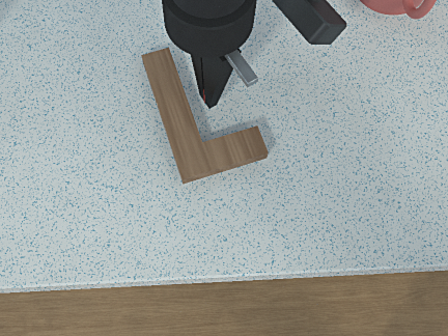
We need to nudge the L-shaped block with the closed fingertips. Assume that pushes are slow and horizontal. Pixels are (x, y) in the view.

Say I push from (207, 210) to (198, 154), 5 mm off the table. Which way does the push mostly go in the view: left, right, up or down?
up

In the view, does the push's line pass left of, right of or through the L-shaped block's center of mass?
Through it

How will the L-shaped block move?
It slides along with almost no turn.
